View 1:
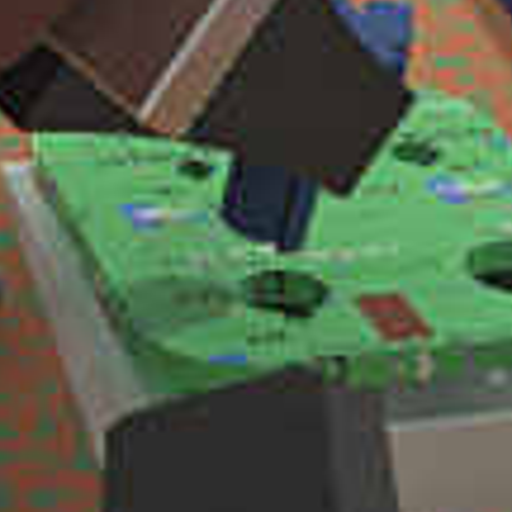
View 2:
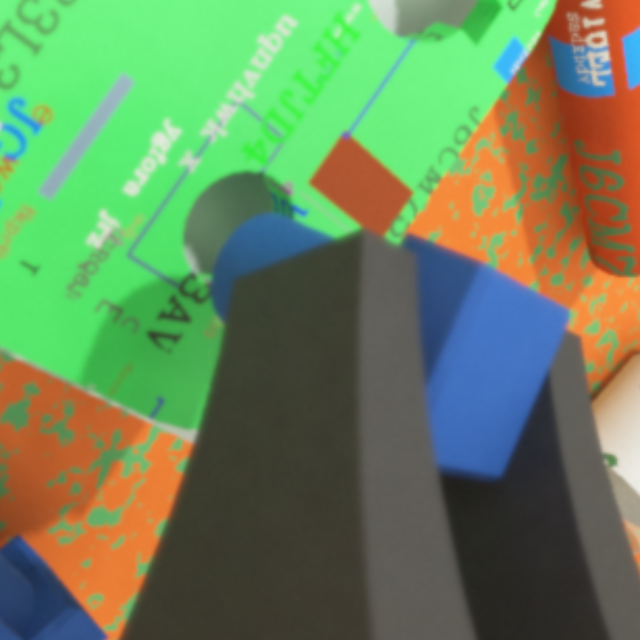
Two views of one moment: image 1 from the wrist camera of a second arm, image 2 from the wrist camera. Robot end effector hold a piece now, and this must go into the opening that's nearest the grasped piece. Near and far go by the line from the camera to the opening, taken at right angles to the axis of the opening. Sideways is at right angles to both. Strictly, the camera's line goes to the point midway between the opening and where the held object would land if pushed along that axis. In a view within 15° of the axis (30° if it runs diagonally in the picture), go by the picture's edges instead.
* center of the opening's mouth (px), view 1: (281, 290)
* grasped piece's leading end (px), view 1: (263, 218)
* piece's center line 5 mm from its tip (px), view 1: (271, 191)
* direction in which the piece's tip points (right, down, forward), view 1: [-0.18, 0.78, 0.60]
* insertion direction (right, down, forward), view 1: [-0.02, 0.88, 0.48]
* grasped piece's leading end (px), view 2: (259, 273)
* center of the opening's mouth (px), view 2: (241, 231)
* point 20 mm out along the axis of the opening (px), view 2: (330, 290)
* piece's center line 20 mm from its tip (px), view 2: (394, 336)
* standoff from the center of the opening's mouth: 11 mm
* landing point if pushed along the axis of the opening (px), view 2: (212, 240)
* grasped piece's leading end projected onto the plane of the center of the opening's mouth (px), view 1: (259, 285)
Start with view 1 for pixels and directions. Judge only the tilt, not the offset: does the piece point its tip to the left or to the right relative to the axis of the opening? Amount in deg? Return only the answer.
10° left
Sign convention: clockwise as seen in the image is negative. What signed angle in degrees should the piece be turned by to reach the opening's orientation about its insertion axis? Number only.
-10
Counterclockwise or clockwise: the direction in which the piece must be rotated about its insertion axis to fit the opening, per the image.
clockwise
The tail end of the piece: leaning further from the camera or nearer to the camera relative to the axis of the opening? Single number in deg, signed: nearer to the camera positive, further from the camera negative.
8
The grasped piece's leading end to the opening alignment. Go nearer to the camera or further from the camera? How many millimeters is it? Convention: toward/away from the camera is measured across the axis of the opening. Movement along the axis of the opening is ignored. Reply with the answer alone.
1 mm nearer
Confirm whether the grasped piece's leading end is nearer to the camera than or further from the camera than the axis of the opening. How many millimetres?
1 mm further
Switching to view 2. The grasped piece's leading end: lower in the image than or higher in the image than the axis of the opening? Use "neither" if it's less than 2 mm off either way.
lower
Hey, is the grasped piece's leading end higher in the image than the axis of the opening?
no
